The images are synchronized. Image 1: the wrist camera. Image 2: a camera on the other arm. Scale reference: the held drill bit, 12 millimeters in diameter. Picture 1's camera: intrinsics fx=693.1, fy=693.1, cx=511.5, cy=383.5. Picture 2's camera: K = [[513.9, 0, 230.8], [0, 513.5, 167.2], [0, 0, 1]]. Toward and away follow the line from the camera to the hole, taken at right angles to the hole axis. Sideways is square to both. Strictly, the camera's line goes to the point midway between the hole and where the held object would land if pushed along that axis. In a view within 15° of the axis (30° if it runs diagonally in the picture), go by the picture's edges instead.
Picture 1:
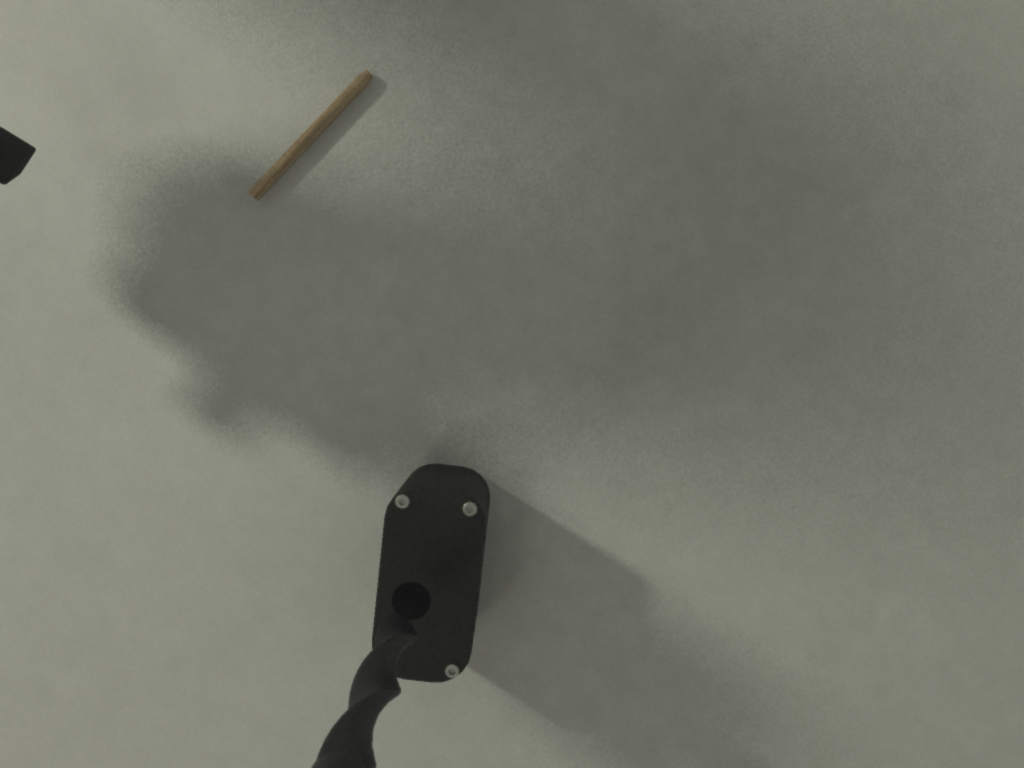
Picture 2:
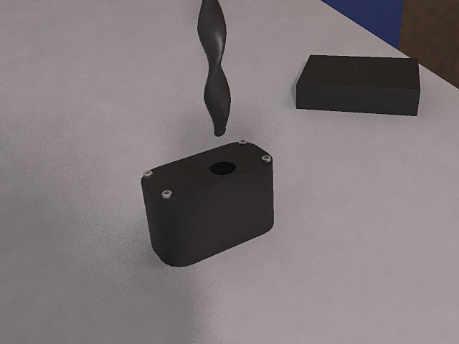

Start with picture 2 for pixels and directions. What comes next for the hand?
It's lined up and straight, so push it straight in.
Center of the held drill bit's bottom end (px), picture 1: (400, 626)
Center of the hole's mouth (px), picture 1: (411, 600)
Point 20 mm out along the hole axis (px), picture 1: (400, 627)
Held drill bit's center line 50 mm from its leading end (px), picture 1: (363, 721)
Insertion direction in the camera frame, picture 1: [0.01, -0.07, 1.00]
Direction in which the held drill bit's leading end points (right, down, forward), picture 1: [0.00, -0.07, 1.00]
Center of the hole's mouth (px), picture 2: (222, 168)
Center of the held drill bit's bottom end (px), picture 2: (219, 130)
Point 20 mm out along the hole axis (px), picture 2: (220, 130)
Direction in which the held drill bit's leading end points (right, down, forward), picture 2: [0.06, 0.86, 0.50]
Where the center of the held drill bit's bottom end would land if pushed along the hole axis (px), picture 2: (222, 168)
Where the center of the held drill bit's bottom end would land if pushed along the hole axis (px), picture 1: (411, 600)
